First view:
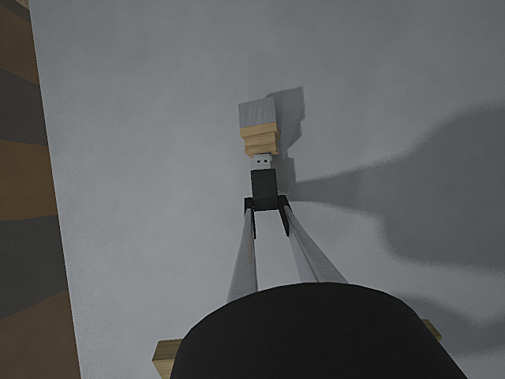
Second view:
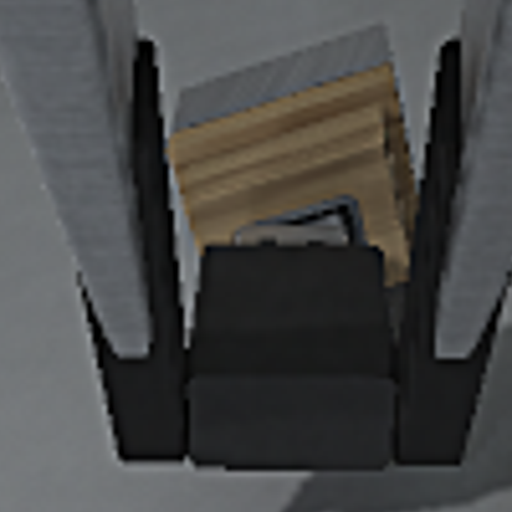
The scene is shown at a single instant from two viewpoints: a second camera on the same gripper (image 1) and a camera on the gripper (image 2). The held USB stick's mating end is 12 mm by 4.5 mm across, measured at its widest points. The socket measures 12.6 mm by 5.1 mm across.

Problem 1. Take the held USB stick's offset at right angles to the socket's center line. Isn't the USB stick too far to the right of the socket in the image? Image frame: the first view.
No
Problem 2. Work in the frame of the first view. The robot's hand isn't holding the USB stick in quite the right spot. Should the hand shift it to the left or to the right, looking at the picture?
It should shift it to the right.
